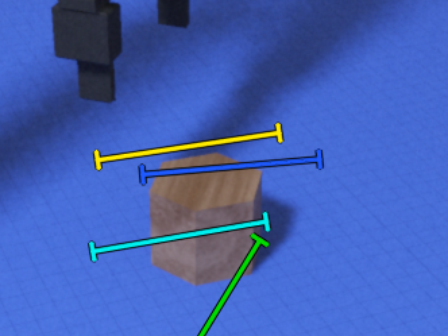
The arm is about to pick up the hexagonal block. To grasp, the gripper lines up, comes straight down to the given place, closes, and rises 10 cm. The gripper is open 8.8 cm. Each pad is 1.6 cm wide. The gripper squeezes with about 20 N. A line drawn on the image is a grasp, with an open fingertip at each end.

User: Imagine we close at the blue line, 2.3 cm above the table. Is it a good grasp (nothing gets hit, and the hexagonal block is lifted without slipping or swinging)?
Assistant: No.
